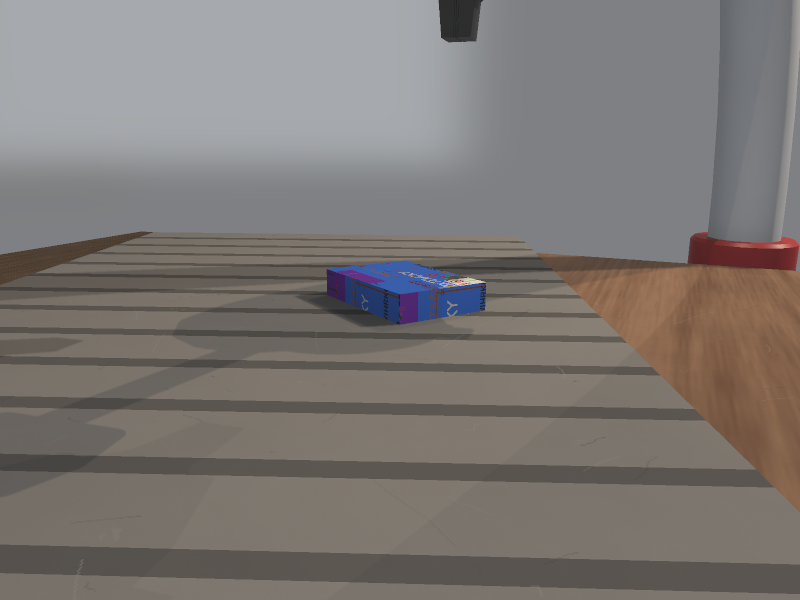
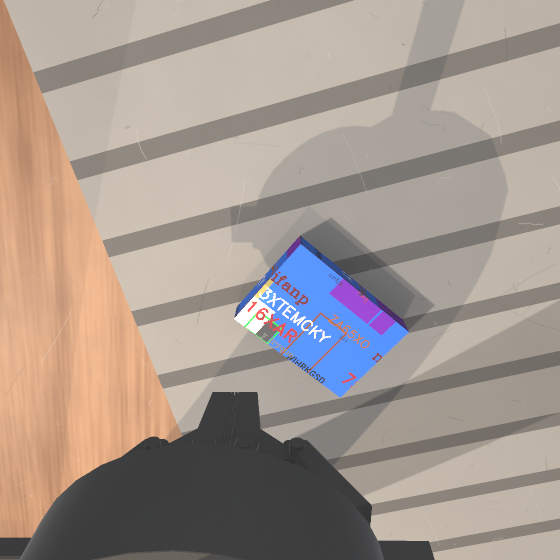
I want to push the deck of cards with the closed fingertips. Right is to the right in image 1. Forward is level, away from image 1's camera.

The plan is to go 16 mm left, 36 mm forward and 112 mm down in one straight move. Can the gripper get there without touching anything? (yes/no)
yes
